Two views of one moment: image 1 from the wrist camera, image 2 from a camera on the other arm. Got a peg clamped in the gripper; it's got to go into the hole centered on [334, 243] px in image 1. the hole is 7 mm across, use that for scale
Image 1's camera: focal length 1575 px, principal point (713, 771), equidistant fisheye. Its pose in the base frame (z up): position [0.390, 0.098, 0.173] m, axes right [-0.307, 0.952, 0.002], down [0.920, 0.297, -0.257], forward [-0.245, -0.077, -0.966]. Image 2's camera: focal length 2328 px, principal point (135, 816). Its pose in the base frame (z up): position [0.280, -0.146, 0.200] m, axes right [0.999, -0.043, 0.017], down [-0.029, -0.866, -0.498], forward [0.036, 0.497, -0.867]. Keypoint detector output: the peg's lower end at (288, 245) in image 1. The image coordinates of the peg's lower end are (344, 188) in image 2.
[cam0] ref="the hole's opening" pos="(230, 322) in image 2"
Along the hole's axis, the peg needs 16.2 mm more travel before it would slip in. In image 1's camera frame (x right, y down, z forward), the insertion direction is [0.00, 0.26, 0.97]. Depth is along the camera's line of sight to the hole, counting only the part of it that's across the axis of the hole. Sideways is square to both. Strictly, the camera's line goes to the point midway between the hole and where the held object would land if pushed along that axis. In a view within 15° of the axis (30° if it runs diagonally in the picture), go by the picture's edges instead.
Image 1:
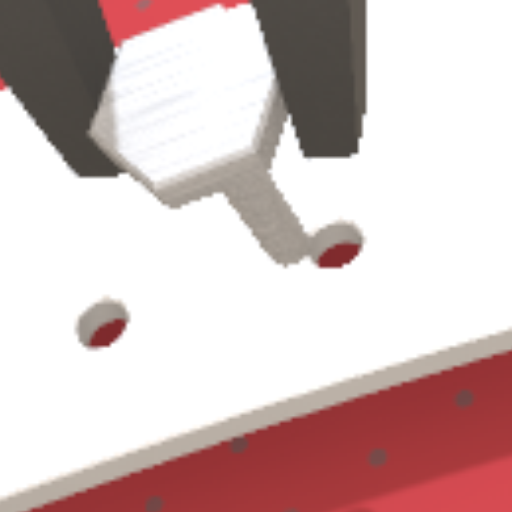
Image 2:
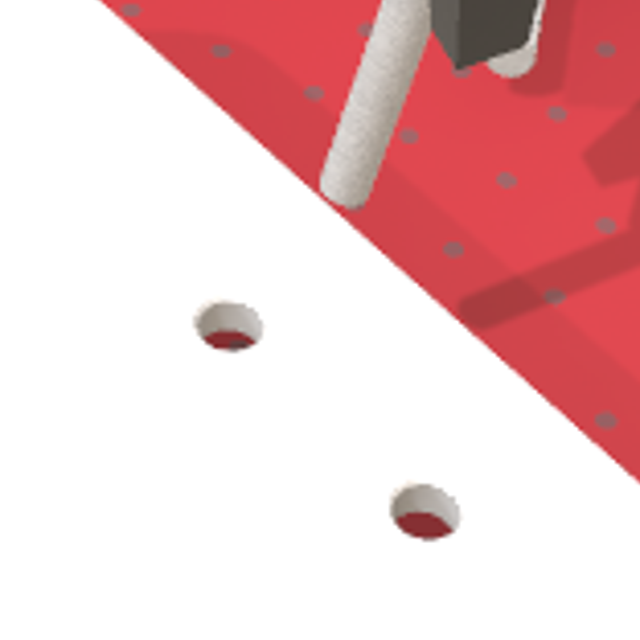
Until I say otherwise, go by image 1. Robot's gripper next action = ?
Swing the peg's tail end 5° right and 11° away from the camera, pivoting on its leading end. Shift the peg 5 mm right and 10 mm away from the camera. Then slide it straight in.
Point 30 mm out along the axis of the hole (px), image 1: (277, 92)
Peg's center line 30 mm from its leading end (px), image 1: (209, 129)
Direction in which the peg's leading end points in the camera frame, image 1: [0.00, 0.06, 1.00]
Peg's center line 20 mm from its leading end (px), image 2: (403, 24)
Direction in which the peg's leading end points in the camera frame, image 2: [-0.21, 0.55, 0.81]
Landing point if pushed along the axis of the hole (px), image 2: (329, 300)
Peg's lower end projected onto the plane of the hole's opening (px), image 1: (319, 319)
